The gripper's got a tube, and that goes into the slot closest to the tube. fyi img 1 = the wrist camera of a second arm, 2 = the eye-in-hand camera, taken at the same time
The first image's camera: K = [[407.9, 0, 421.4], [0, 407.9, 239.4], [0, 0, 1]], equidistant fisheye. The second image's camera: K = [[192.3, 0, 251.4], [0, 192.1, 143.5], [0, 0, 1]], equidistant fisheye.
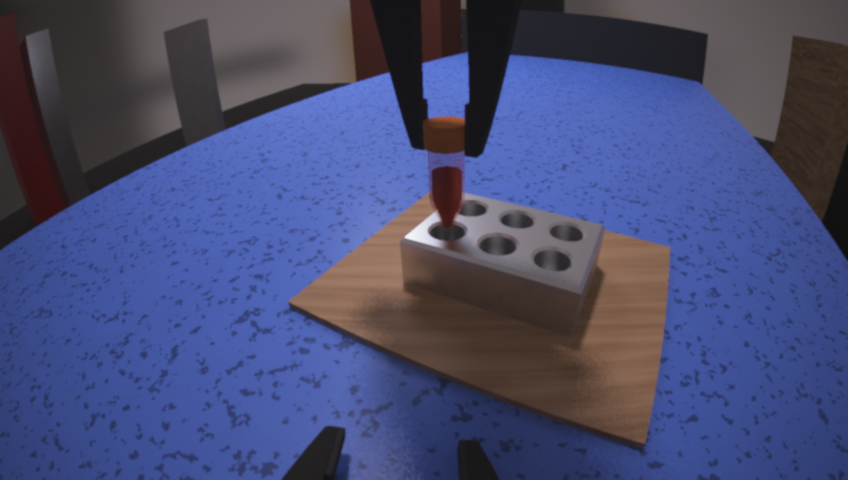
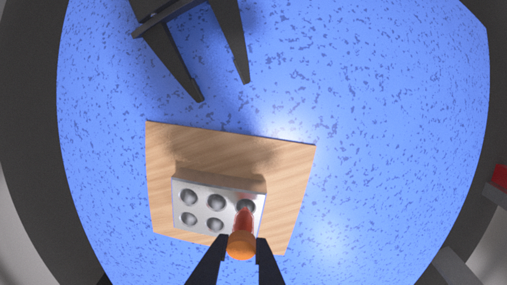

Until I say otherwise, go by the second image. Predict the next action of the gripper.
It's lined up and straight, so push it straight in.
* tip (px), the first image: x=447, y=227
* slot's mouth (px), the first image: x=447, y=230
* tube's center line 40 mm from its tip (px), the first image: x=446, y=139
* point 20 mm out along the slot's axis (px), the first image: x=446, y=188
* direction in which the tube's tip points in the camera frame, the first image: [0.04, 0.85, 0.53]
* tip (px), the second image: x=245, y=208
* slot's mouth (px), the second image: x=245, y=207
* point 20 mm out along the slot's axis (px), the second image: x=243, y=222
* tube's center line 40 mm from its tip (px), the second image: x=241, y=243
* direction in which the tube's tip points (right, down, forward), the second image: [0.02, -0.25, 0.97]
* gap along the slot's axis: 1.3 mm
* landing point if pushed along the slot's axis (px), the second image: x=245, y=207
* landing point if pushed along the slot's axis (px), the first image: x=447, y=230
